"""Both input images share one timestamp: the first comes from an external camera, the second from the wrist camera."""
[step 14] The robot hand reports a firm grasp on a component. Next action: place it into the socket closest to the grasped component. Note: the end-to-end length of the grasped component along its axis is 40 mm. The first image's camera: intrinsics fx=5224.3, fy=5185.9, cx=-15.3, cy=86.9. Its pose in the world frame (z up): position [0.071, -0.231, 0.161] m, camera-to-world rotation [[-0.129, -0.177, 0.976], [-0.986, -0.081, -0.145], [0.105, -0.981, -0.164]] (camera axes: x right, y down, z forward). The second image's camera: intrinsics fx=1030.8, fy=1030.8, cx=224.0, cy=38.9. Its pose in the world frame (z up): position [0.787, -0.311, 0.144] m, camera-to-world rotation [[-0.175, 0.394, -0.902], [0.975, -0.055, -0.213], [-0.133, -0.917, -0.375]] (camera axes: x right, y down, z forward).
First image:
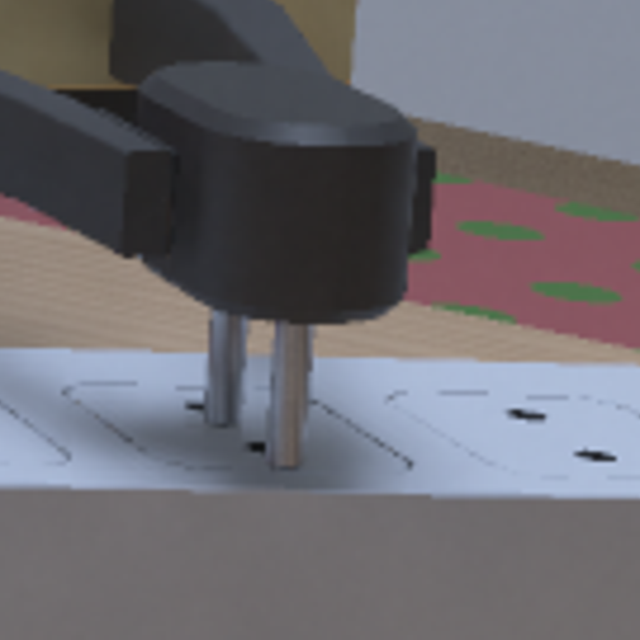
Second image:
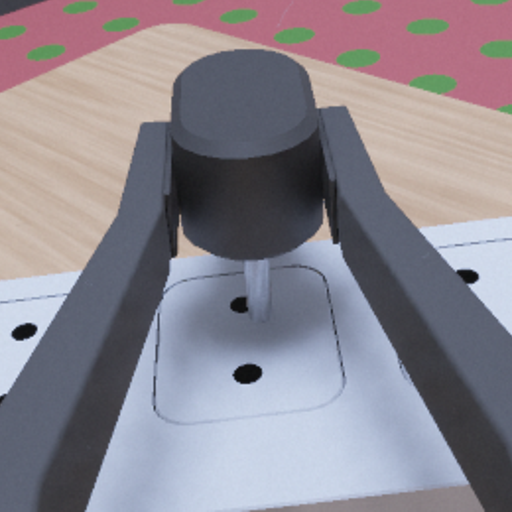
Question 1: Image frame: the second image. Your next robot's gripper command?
Swing the component's back end 3° left, pivoting on its lower end. Shift the component 4 mm left and 13 mm towards the camera. Then guide it straight in.
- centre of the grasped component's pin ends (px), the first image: [253, 444]
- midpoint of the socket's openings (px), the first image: [235, 427]
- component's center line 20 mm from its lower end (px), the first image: [265, 271]
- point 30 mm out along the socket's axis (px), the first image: [265, 172]
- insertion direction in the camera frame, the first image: [-0.10, 0.98, 0.16]
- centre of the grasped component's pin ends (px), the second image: [258, 285]
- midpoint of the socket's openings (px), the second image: [245, 337]
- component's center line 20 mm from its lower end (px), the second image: [250, 193]
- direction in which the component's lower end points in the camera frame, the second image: [0.08, 0.92, 0.38]
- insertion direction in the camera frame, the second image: [0.13, 0.92, 0.37]
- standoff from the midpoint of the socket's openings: 1 mm
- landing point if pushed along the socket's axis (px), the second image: [259, 291]
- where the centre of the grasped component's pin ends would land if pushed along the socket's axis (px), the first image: [251, 455]
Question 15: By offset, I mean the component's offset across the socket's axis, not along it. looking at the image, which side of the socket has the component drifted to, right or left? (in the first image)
right
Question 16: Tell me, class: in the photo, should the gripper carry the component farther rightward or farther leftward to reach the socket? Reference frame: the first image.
It should carry it farther leftward.
